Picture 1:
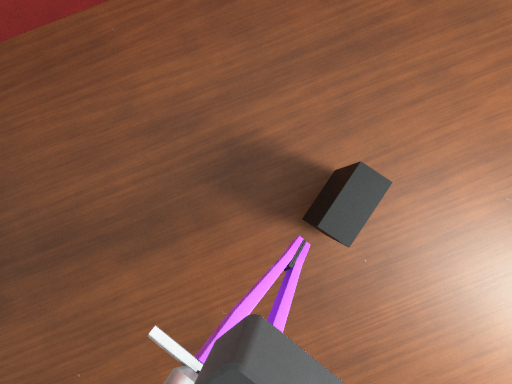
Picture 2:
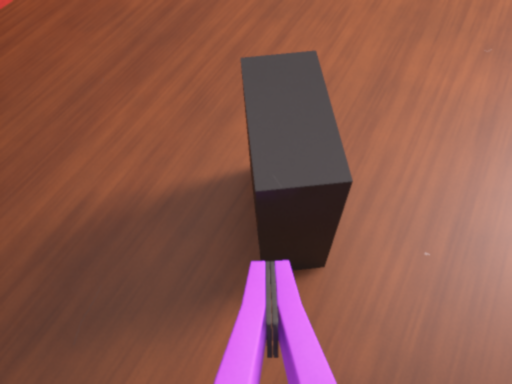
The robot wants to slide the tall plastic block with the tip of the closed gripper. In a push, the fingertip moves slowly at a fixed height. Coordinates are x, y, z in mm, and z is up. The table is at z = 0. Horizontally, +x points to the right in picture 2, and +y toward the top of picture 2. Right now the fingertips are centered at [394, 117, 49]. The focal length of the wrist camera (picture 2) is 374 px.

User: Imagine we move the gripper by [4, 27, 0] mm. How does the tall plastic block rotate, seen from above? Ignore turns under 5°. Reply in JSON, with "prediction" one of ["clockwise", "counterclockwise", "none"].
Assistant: {"prediction": "none"}
